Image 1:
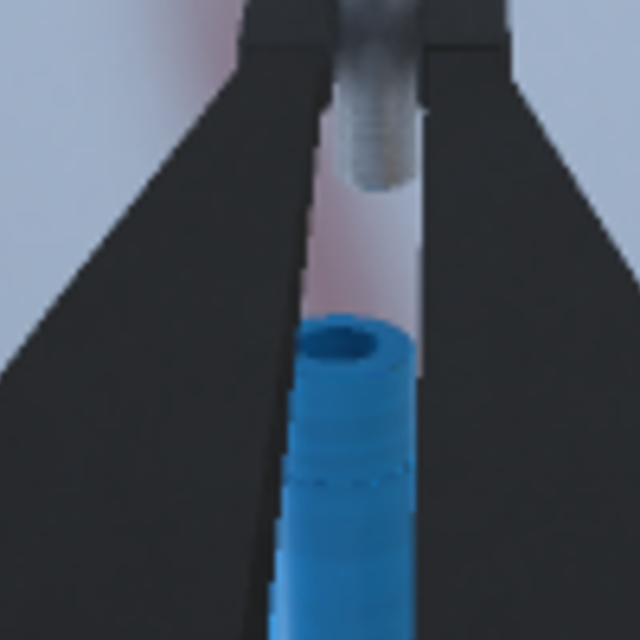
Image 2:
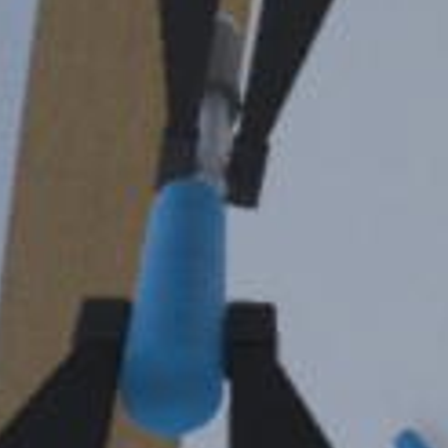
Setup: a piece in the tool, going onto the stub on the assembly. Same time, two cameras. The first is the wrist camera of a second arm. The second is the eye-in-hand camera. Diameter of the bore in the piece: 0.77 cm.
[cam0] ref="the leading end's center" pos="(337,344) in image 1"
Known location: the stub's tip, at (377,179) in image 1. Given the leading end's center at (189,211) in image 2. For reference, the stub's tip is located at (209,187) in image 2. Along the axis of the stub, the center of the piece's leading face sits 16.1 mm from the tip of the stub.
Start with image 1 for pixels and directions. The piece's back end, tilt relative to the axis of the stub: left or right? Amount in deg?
0°
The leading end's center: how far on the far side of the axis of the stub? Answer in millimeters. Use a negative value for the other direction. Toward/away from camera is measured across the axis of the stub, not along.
0.2
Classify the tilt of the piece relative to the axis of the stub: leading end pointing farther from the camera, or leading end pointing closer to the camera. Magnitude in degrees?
0°
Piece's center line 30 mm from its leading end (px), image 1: (343,623)
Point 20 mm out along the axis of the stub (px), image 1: (379,383)
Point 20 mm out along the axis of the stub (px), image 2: (207,221)
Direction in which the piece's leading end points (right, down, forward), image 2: [0.04, -0.25, 0.97]
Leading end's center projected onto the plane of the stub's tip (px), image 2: (191,185)
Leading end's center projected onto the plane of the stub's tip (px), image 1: (334,178)
